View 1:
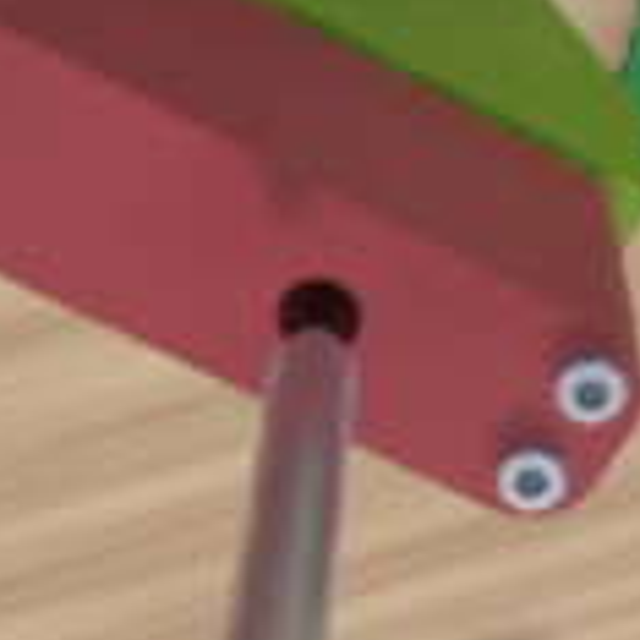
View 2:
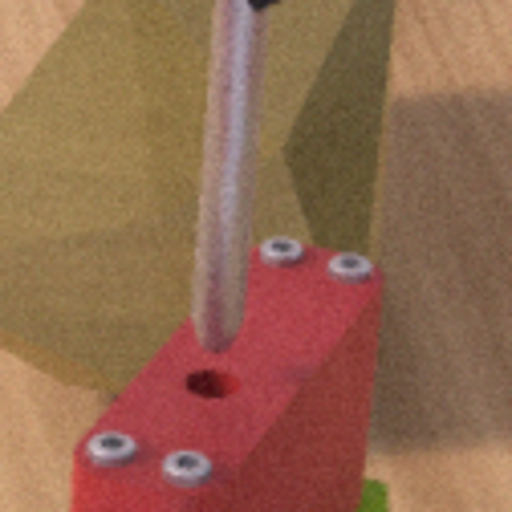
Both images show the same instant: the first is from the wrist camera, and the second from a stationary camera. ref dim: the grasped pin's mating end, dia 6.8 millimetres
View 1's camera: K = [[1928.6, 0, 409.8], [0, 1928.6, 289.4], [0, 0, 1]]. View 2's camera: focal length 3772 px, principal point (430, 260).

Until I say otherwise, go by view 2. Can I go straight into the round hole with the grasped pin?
Yes. It's lined up and straight, so guide it straight in.
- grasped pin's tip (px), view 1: (316, 349)
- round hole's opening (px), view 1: (319, 317)
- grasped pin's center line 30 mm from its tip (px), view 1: (286, 561)
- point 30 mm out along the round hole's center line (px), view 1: (291, 514)
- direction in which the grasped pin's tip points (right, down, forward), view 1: [0.02, -0.43, 0.90]
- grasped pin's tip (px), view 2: (215, 345)
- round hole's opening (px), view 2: (212, 384)
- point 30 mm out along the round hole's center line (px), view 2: (229, 171)
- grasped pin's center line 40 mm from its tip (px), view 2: (238, 55)
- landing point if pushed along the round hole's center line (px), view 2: (212, 384)
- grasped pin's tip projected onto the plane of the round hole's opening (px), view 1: (320, 317)
